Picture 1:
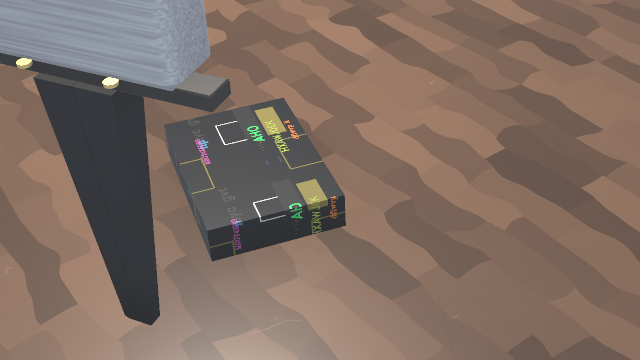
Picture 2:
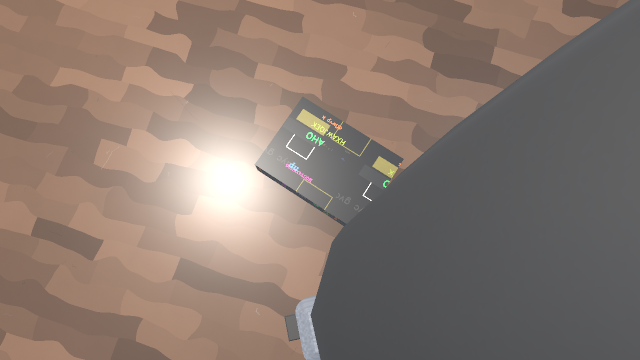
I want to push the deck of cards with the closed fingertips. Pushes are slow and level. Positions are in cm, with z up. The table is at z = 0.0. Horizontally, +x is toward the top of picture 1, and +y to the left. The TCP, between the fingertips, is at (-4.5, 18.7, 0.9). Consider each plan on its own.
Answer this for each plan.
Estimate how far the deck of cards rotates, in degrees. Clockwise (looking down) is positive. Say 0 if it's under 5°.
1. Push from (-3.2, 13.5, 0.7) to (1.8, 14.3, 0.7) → 0
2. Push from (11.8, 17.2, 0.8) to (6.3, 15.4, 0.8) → 0
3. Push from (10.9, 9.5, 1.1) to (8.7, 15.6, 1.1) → -24
